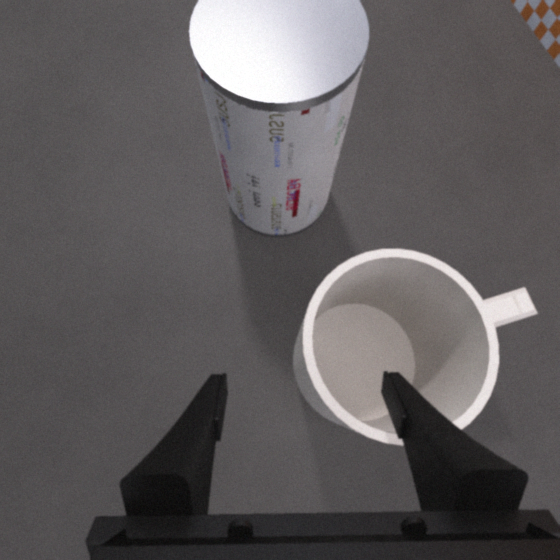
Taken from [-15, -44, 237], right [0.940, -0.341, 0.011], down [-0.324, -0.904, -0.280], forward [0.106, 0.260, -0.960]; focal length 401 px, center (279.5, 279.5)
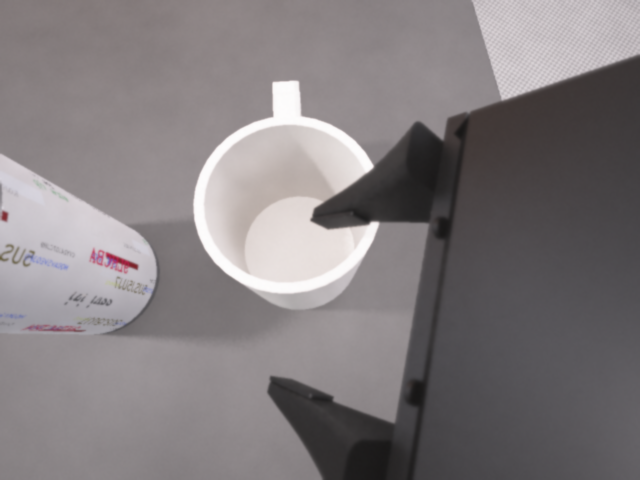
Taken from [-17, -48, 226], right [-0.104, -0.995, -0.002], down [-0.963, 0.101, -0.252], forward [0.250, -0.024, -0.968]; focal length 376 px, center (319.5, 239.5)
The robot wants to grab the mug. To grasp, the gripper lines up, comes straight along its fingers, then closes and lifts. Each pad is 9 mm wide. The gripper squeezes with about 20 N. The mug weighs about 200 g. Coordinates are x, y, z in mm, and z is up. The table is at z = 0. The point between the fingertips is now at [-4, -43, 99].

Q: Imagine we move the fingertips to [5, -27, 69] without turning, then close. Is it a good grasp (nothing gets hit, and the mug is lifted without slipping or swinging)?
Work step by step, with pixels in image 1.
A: Open fingertips: [244, 340] and [368, 339]
Their height above the table: 69 mm
Way in: clear.
The fingers overlap it by 27 mm from their tips.
Width at the pads: 7 mm
Once gripped, the pads press on it about 15° from head-on.
Weight: about 200 g
Center of mass: [382, 350]
The pads can hold that.
Answer: Yes.

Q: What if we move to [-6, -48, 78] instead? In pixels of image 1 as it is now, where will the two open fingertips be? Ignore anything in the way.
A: [230, 399] and [366, 397]

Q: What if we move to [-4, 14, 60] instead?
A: [199, 267] and [311, 266]

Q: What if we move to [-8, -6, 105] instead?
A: [179, 282] and [330, 280]

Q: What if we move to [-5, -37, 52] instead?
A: [232, 373] and [347, 372]
